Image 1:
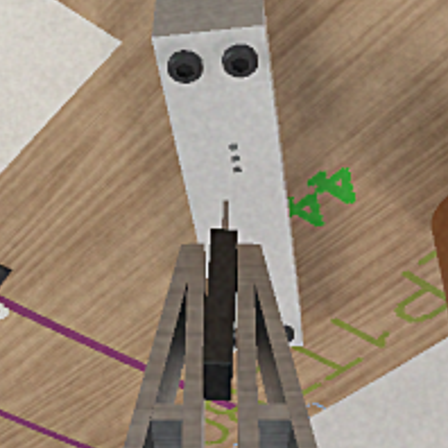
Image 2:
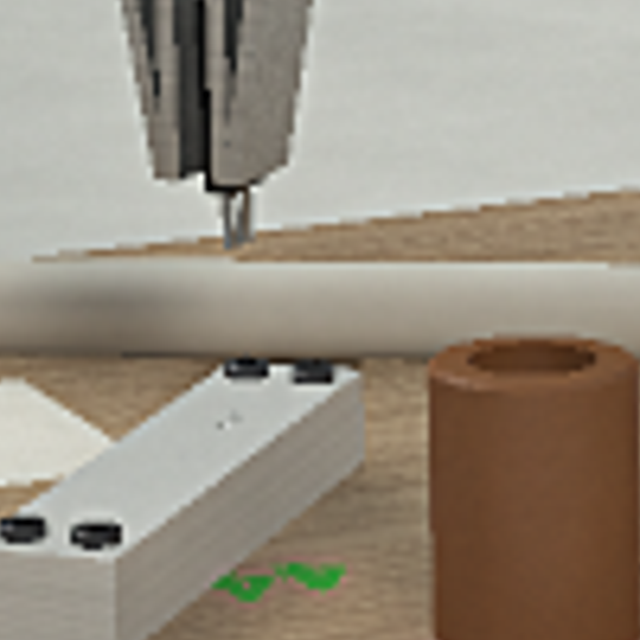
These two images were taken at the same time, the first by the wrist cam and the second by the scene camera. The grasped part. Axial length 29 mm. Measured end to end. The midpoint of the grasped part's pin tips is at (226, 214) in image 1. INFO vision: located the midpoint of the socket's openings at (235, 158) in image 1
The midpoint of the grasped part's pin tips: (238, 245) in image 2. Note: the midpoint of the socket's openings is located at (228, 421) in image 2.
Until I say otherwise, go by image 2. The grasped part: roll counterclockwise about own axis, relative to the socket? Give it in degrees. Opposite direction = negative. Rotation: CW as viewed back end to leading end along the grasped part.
-8

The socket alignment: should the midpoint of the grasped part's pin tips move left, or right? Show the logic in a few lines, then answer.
Leading end at (238, 245), socket at (228, 421)
Gap along the axis ≈ 18.4 mm
Pushed straight in, it lands at (242, 406)
Its miss has a component of 14.3 px right
Scale that way ≈ 8.89 px/mm
Offset = 14.3 / 8.89 = 1.6 mm
Answer: Left

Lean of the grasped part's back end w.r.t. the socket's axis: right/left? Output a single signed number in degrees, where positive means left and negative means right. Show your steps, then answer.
Leading end at (238, 245)
10 mm back along its center line: (234, 157)
If it were straight, that would be at (236, 158)
The difference has a component of 2.3 px left
At about 8.87 px/mm, that's 2.3 / 8.87 = 0.3 mm
Its back end leans asin(0.3 / 10) = 2° that way, so its leading end points right
Answer: 2

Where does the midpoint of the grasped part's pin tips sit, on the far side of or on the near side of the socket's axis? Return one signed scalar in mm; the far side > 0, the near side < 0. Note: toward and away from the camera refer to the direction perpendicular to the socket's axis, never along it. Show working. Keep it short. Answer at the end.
Image 2: leading end at (238, 245), socket at (228, 421)
Image 1: leading end at (226, 214), socket at (235, 158)
Let g be the gap along the axis, d the offset away from image 2's camera, and s the offset to the right in image 2
s ≈ 1.6 mm
In image 2 it looks 19.4 mm out along the axis: 0.97 g + 0.25 d = 19.4
In image 1 it looks 7.9 mm out along the axis: 0.69 g - 0.65 d - 0.32 s = 7.9
Solving: g = 18.3 mm, d = 6.5 mm
Answer: 6.5
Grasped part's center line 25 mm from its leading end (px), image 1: (218, 358)
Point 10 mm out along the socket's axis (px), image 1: (236, 203)
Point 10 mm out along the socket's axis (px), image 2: (226, 333)
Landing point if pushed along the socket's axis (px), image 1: (225, 128)

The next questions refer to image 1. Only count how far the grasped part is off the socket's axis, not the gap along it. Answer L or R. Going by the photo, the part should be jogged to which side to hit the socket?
R

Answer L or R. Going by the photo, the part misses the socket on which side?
L
